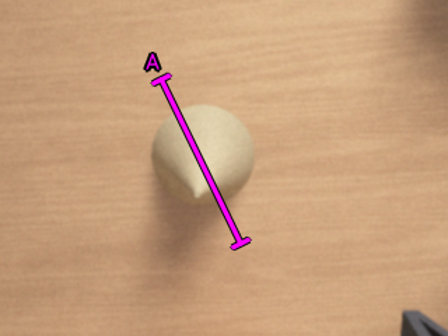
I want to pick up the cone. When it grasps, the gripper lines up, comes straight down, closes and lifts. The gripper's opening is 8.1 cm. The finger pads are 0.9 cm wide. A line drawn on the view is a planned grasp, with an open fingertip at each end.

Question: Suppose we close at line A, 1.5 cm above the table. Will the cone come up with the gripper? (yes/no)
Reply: yes
